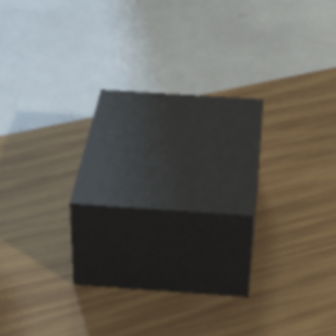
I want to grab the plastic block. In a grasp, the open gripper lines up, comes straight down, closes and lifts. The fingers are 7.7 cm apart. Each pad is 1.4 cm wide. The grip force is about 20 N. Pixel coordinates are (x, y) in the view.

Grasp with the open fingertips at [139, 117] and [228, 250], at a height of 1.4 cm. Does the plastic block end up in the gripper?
No
